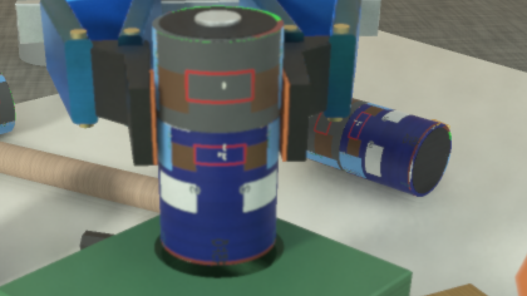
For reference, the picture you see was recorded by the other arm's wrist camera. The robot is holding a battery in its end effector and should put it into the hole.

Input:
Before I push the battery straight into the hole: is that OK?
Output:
Yes. It's lined up and straight, so push it straight in.

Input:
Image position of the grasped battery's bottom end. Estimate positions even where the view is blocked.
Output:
[218, 238]

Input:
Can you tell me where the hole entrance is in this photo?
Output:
[219, 245]

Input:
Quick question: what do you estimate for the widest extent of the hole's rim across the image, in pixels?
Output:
116 px

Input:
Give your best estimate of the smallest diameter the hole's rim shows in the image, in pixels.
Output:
55 px

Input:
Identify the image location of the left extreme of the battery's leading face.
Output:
[161, 238]

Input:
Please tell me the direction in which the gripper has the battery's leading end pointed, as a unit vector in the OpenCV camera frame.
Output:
[0.00, 0.83, 0.55]

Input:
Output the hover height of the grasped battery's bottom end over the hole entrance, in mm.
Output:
2.2 mm
